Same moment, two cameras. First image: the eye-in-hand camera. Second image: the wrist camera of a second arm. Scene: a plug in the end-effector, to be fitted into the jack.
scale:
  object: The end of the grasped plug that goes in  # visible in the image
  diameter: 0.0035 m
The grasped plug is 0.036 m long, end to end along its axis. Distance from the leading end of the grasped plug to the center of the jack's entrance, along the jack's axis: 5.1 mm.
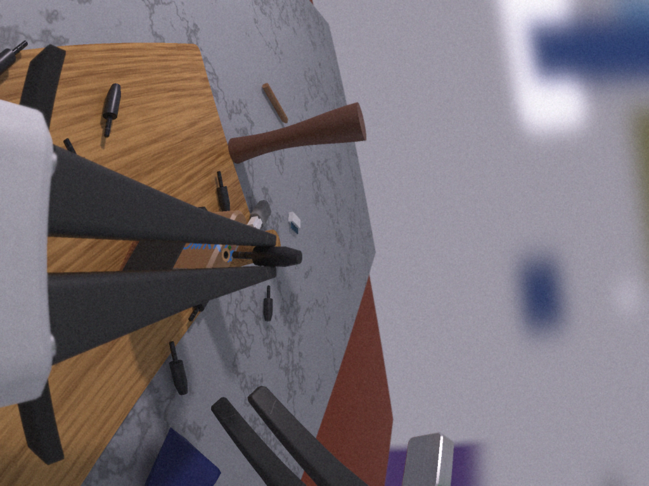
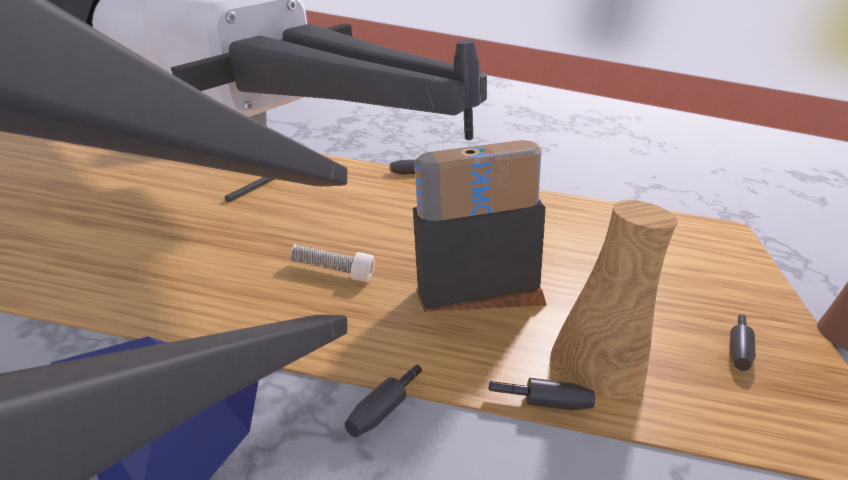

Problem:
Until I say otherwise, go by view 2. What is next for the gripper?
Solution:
It's lined up and straight, so push it straight in.
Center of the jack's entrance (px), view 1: (225, 254)
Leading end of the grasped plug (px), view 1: (233, 254)
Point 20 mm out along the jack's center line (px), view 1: (259, 254)
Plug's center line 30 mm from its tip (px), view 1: (286, 256)
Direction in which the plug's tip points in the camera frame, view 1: [-0.93, -0.01, 0.38]
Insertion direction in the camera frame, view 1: [-0.93, 0.02, 0.37]
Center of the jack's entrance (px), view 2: (470, 152)
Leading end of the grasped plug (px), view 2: (469, 139)
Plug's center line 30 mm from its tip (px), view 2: (466, 60)
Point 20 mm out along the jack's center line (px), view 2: (469, 101)
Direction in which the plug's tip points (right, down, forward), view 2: [0.07, 0.85, 0.52]
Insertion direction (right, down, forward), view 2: [0.05, 0.86, 0.50]
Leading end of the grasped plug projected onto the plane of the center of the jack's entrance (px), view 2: (469, 151)
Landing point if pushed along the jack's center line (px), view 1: (225, 254)
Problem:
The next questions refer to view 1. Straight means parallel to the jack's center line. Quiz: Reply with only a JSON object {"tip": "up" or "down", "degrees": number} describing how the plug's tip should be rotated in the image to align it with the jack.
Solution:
{"tip": "down", "degrees": 2}
